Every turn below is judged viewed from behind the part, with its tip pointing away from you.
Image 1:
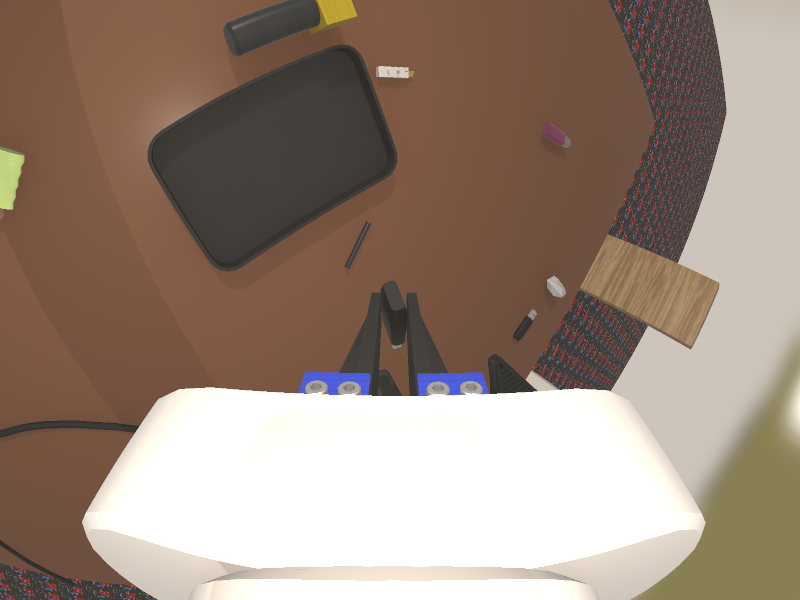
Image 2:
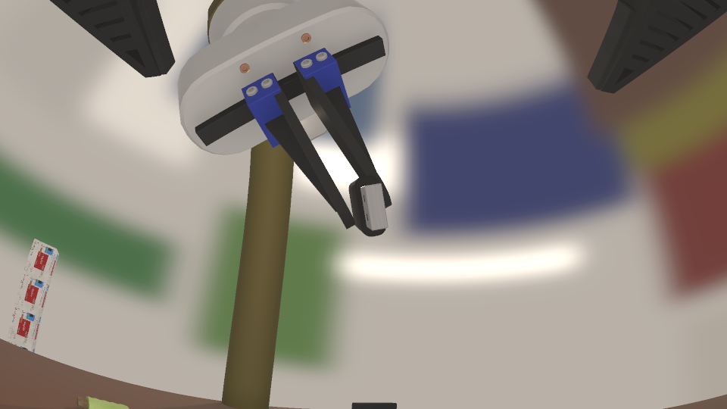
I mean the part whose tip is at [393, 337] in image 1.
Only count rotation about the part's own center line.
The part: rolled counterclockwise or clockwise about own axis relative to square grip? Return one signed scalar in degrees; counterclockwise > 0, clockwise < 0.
19
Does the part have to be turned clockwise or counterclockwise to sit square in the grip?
clockwise
